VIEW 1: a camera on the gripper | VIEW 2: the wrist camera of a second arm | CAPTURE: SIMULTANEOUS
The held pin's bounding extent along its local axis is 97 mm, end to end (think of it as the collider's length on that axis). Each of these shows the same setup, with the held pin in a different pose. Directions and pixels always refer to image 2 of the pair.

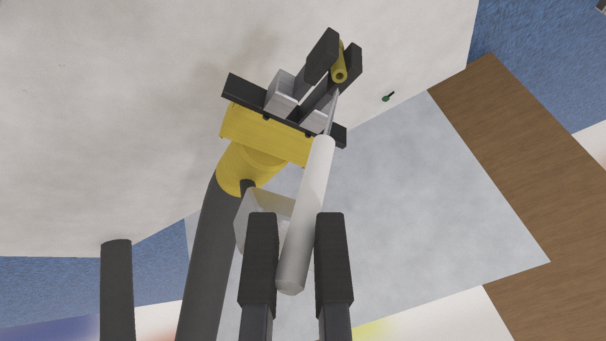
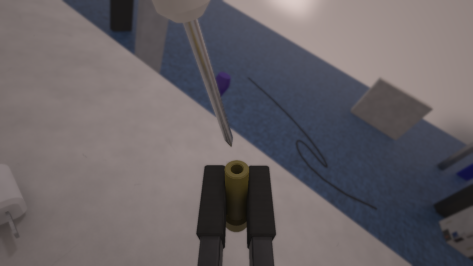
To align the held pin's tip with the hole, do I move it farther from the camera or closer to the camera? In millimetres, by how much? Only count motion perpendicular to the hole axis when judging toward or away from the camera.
Farther, 0.8 mm
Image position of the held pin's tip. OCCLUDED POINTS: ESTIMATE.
[231, 146]
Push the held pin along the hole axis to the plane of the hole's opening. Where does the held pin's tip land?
[231, 170]
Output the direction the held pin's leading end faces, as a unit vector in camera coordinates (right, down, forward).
[0.17, 0.66, 0.73]

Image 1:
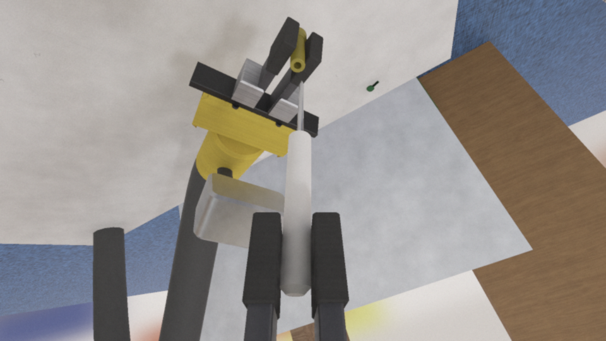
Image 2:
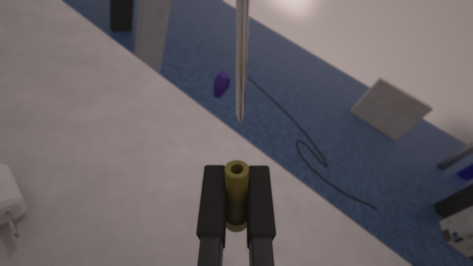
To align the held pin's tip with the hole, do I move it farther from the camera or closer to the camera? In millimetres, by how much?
Closer, 2.8 mm
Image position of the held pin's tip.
[240, 123]
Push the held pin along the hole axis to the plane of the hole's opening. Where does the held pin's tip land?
[239, 162]
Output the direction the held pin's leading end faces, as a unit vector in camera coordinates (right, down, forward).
[-0.01, 0.75, 0.66]

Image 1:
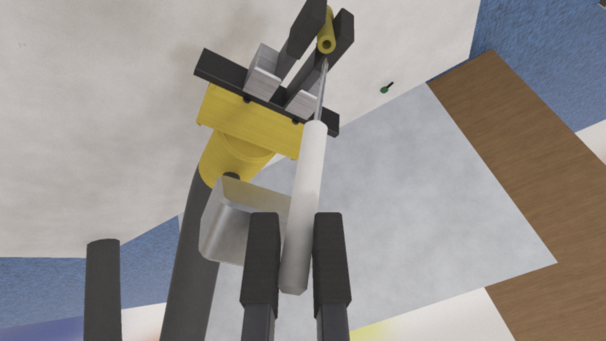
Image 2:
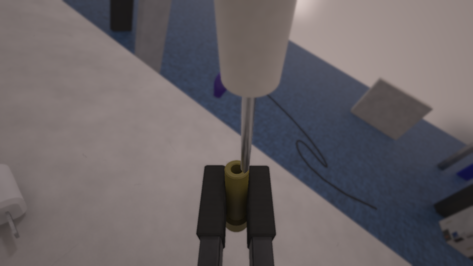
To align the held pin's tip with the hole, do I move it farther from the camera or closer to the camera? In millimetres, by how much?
Farther, 4.0 mm
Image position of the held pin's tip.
[244, 173]
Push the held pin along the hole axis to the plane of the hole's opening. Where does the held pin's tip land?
[244, 178]
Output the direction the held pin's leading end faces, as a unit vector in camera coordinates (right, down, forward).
[0.00, 0.57, 0.82]
